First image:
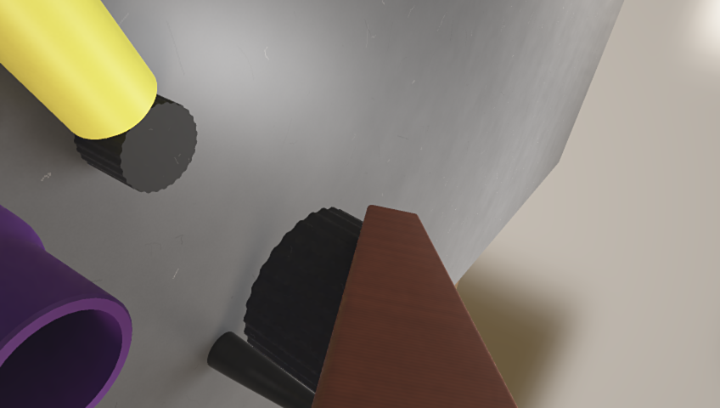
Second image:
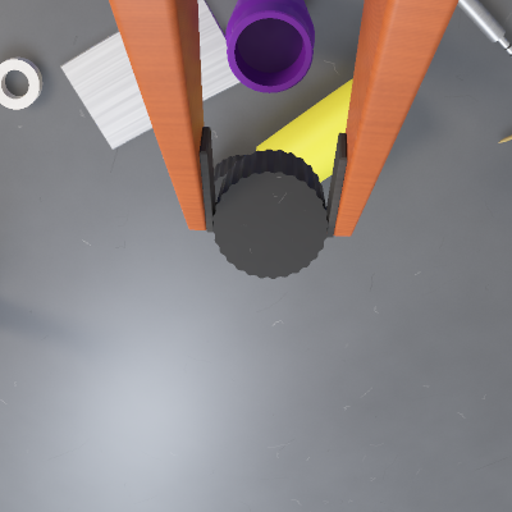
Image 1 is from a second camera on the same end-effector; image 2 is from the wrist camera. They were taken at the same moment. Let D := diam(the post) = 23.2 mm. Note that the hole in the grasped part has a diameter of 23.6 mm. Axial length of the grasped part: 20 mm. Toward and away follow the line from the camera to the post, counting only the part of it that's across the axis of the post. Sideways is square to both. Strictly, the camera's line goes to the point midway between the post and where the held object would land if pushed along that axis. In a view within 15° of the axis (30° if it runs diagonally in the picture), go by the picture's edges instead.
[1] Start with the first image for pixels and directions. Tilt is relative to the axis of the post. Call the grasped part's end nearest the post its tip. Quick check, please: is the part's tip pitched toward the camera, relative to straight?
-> No

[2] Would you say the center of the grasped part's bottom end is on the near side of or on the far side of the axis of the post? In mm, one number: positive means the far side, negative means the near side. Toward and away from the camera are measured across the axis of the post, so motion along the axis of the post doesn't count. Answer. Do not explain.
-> 24.0

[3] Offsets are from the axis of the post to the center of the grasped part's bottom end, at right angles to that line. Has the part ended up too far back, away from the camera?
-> Yes

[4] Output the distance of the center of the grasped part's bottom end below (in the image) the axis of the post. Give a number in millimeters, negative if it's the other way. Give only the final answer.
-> -30.3

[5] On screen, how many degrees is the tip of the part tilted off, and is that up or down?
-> 3.4°, up
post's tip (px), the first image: (59, 375)
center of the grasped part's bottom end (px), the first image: (301, 279)
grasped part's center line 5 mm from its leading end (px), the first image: (323, 292)
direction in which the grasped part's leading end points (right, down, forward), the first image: [-0.80, -0.42, 0.42]
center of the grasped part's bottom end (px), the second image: (271, 199)
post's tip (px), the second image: (270, 52)
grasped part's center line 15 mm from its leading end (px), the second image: (270, 219)
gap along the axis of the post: 10.7 mm
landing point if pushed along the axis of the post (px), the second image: (271, 184)
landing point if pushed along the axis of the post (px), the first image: (256, 254)
